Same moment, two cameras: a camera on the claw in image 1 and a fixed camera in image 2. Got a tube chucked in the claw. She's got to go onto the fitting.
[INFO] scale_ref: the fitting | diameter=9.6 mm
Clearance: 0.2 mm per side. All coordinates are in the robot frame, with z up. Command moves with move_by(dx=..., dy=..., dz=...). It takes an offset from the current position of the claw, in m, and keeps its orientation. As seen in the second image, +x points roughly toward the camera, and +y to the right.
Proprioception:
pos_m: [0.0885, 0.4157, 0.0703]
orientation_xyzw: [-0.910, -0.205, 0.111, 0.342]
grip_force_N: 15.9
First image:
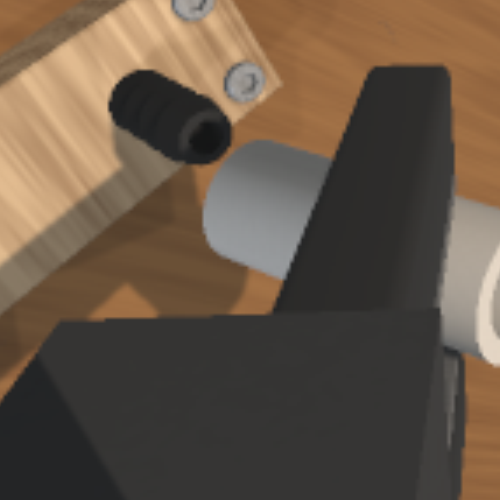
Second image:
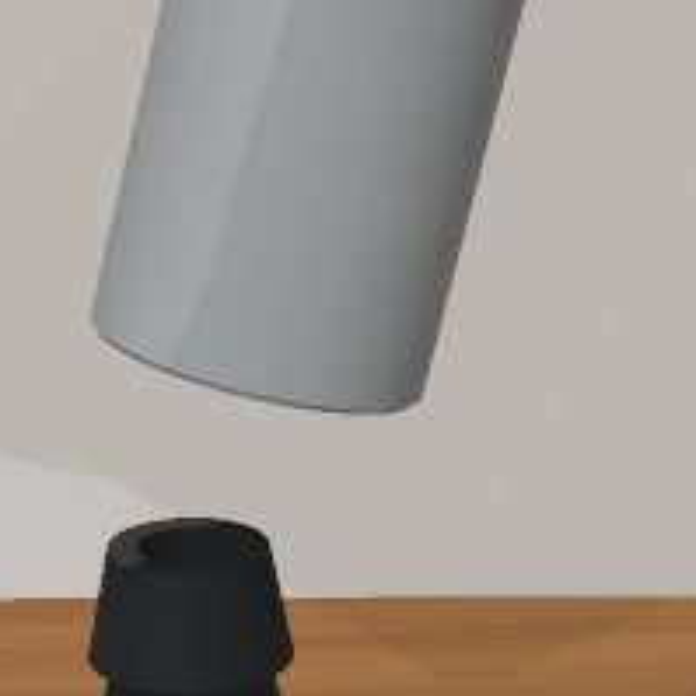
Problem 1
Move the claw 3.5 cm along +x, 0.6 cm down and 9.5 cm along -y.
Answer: move_by(dx=0.0350, dy=-0.0950, dz=-0.0060)
